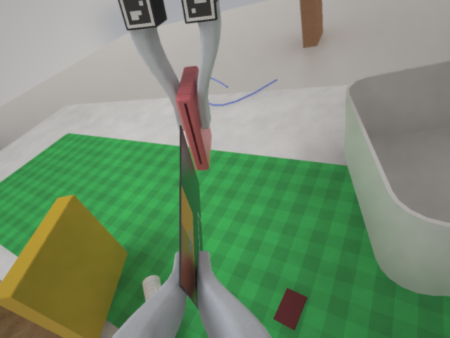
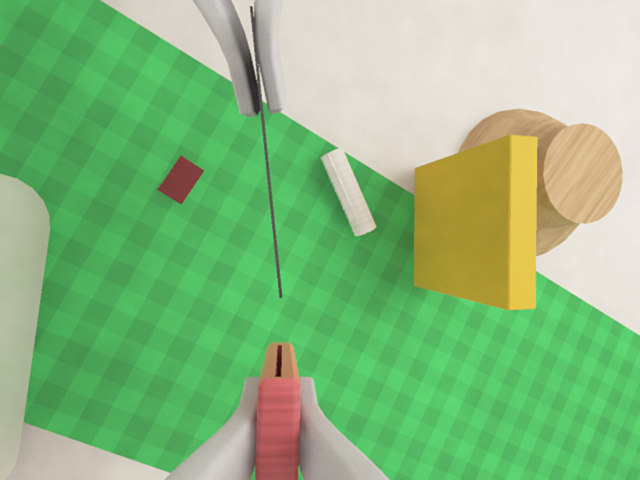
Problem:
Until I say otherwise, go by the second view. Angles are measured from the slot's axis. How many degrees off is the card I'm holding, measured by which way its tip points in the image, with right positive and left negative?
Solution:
7°

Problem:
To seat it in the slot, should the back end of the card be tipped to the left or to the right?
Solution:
right

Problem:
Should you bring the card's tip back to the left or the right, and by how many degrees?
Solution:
The left, 7°
